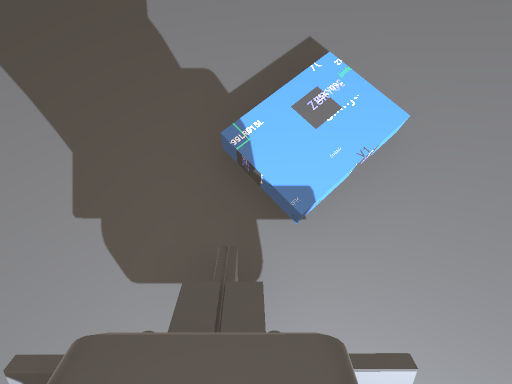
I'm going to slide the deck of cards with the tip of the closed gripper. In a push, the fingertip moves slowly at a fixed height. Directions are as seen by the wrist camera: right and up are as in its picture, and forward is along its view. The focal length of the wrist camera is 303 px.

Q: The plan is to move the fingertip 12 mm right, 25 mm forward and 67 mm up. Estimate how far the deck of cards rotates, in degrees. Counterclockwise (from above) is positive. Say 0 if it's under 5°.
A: -22

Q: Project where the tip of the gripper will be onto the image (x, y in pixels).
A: (253, 136)
